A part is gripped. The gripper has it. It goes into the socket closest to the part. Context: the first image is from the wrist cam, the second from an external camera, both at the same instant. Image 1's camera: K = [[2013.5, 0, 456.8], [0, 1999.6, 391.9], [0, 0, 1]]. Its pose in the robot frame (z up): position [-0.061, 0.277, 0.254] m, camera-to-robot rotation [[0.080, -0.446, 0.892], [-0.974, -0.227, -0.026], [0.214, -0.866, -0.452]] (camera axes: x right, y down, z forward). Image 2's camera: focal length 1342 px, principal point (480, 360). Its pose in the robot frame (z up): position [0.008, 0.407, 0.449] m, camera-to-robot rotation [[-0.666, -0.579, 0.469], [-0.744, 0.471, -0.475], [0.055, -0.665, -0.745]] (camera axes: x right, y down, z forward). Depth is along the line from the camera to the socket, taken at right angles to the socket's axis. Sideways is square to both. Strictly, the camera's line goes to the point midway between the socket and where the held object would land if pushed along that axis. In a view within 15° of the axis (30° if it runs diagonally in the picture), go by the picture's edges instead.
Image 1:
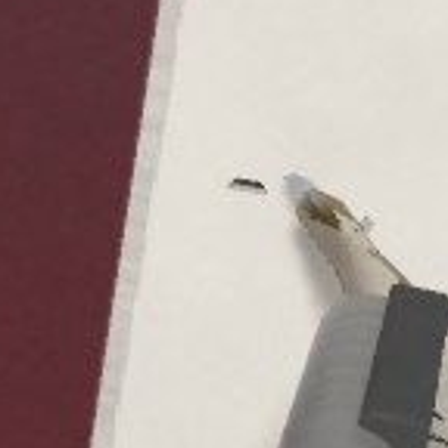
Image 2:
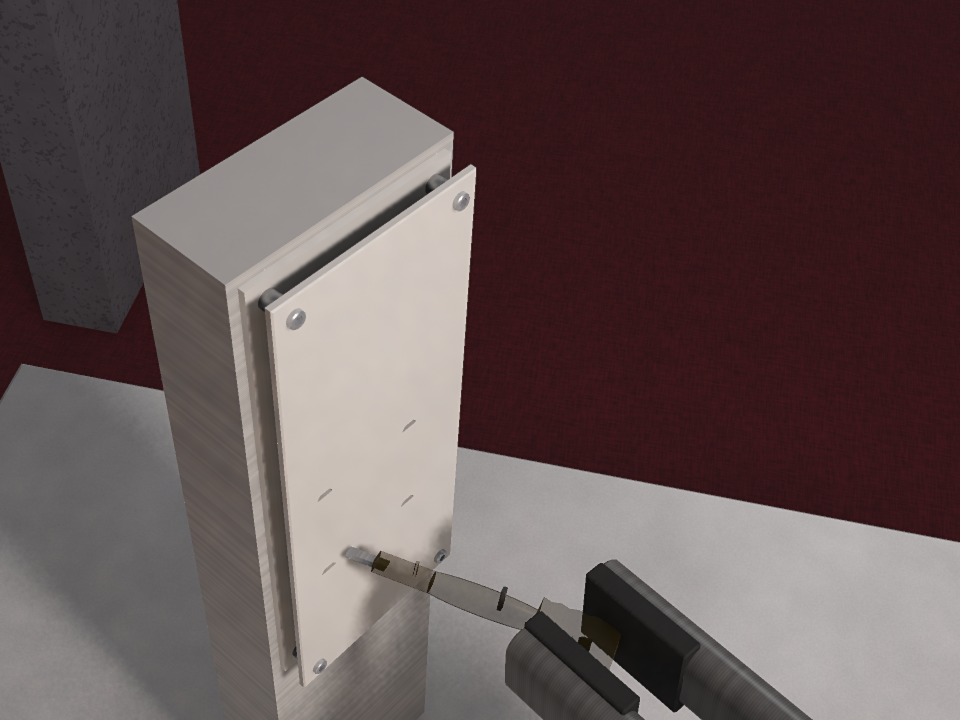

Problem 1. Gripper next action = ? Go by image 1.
Tilt the part's rear end 20° to the left and 3° nearer to the camera, pivoting on its leading end. Twist it 20° anticlockwise, as seen from its rear end. Move the part 6.0 mm to the left and 2.0 mm further from the camera. Then guide it straight in.
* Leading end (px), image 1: (299, 180)
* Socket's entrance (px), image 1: (247, 186)
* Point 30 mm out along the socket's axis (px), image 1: (232, 293)
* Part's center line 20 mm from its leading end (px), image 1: (355, 259)
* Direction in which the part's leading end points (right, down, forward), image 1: [-0.37, -0.52, 0.77]
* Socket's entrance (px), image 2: (328, 567)
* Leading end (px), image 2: (348, 550)
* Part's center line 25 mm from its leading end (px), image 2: (440, 585)
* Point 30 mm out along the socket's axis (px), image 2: (416, 640)
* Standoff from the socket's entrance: 1.1 mm
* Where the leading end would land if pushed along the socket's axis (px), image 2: (345, 548)
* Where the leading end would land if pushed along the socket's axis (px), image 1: (300, 176)
